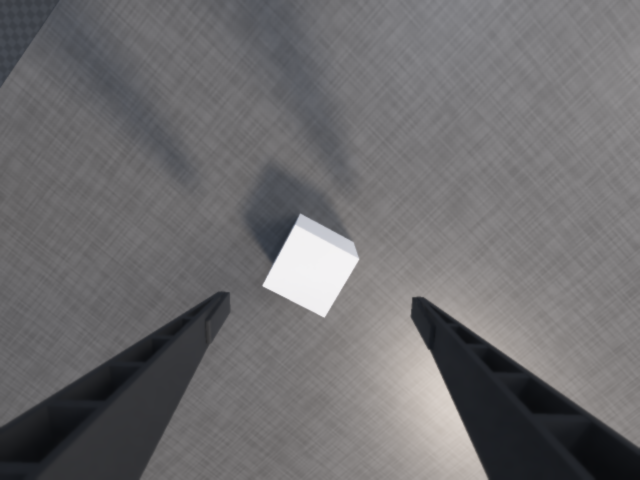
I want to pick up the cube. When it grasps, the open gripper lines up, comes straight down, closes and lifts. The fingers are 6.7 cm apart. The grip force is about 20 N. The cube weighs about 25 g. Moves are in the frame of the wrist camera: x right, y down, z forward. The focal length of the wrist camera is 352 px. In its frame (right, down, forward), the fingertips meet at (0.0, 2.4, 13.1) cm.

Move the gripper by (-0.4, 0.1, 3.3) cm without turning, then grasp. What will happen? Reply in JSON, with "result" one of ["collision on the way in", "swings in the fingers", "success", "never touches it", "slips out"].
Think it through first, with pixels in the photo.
Open fingertips: (240, 292) and (383, 296)
Their height above the table: 1.7 cm
Way in: clear.
The fingers overlap it by 1.3 cm from their tips.
They meet a corner or a slope.
That's too steep for friction to hold.
Answer: {"result": "slips out"}

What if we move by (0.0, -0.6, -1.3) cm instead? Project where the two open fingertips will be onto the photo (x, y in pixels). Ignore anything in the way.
(220, 291) and (421, 296)
